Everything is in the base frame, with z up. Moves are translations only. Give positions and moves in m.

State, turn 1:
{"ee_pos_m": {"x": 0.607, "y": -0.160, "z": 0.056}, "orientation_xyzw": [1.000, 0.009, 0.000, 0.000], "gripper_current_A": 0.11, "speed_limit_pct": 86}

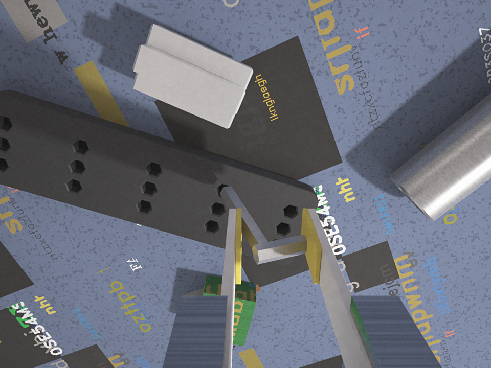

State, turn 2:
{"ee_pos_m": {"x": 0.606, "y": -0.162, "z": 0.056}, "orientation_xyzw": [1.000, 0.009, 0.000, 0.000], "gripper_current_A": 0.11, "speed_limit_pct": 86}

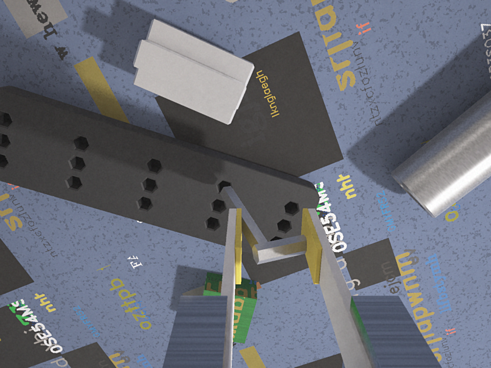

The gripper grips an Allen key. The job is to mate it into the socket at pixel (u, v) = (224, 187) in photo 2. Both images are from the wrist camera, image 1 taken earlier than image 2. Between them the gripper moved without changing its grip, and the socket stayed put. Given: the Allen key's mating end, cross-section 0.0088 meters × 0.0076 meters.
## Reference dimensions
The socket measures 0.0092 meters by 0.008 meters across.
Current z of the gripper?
0.056
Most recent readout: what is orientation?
[1.000, 0.009, 0.000, 0.000]
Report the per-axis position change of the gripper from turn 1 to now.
{"x": -0.001, "y": -0.002, "z": 0.000}
